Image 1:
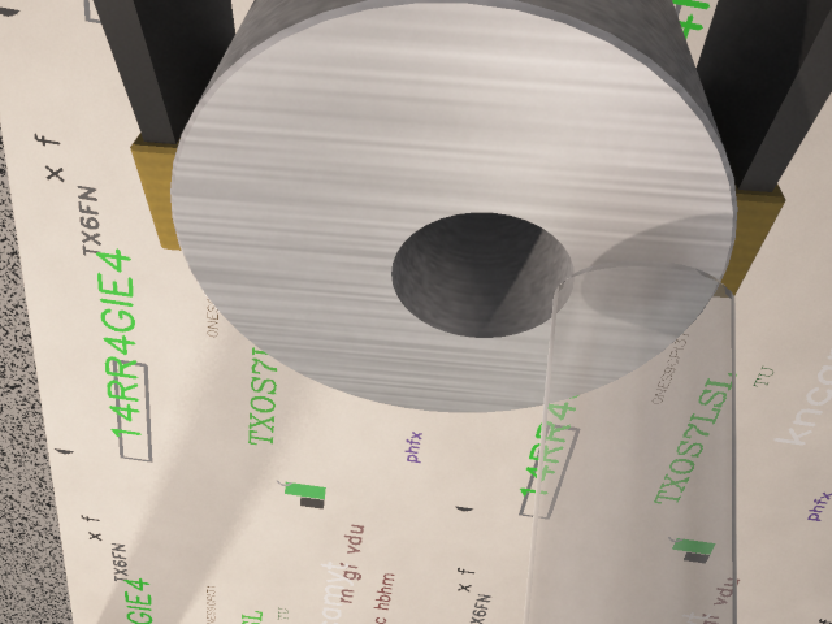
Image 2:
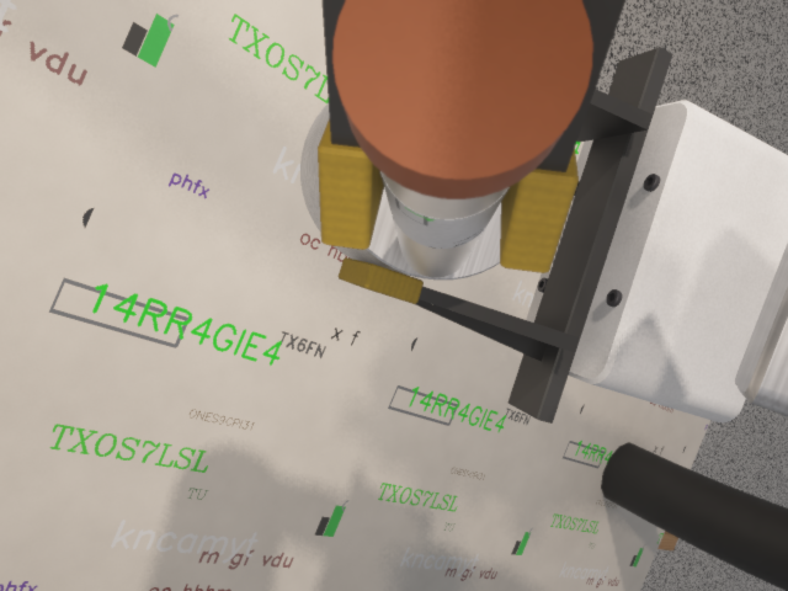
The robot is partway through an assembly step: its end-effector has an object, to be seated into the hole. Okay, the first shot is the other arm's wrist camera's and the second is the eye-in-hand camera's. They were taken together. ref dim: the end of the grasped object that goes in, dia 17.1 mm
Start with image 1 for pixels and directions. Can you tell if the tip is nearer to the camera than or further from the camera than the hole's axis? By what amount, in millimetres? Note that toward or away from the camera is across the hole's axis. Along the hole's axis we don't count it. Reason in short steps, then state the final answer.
Image 1: tip at (641, 293), hole at (481, 281)
Image 2: tip at (436, 242), hole at (436, 174)
Let g be the gap along the axis, d the offset away from image 1's camera, and s the offset to the right in image 1
s ≈ 16.2 mm
In image 1 it looks 0.7 mm out along the axis: 0.73 g + 0.68 d - 0.1 s = 0.7
In image 2 it looks -3.7 mm out along the axis: 0.35 g - 0.88 d - 0.32 s = -3.7
Solving: g = 3.5 mm, d = -0.3 mm
Answer: nearer, 0.3 mm
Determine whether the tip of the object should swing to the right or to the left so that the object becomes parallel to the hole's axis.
left
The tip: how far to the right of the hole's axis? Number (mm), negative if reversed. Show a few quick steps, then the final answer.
Tip at (641, 293), hole at (481, 281)
Gap along the axis ≈ 3.4 mm
Pushed straight in, it lands at (636, 268)
Its miss has a component of 155.7 px to the right
Scale that way ≈ 9.62 px/mm
Offset = 155.7 / 9.62 = 16.2 mm
Answer: 16.2
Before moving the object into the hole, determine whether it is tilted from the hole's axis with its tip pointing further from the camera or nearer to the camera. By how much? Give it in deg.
nearer, 19 deg
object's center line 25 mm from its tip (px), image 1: (629, 556)
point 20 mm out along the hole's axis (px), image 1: (475, 444)
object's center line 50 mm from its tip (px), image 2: (442, 193)
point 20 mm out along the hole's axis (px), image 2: (469, 166)
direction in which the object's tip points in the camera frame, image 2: [0.05, 0.07, 1.00]
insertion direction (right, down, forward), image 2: [-0.28, -0.10, 0.96]
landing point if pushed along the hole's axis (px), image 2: (431, 241)
